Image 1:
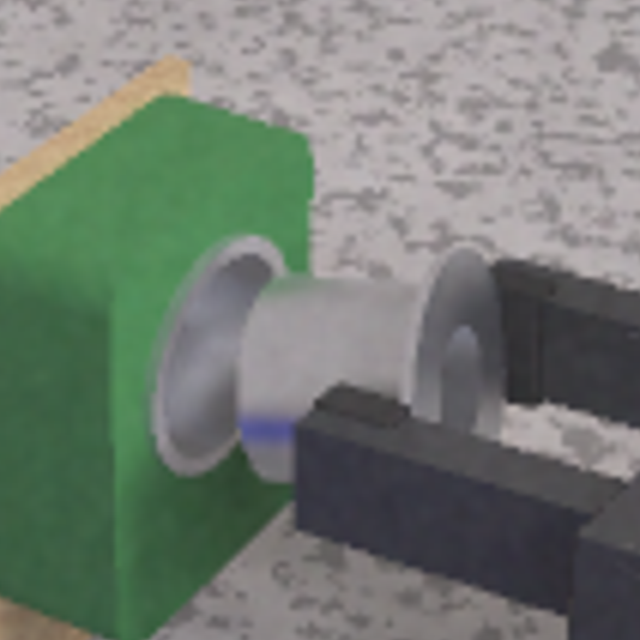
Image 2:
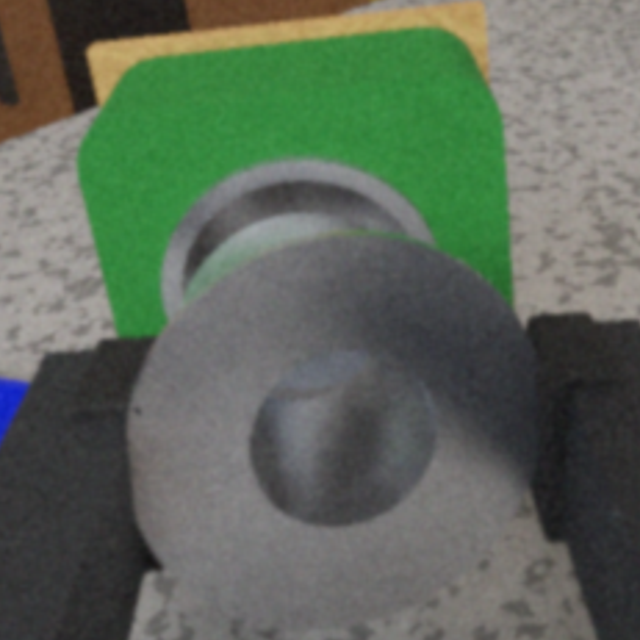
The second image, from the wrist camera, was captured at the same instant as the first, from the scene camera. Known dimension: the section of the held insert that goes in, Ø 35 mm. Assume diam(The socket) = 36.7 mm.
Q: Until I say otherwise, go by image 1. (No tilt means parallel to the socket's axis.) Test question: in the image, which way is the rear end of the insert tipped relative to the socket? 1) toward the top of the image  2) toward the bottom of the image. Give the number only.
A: 1
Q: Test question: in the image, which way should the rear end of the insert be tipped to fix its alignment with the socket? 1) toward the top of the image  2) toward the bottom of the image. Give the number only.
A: 2
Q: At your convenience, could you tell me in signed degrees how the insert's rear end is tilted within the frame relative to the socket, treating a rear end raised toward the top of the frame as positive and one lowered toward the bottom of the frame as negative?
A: +14.5°
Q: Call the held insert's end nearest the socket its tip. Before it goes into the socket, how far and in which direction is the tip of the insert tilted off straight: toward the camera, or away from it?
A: 2.4° toward the camera
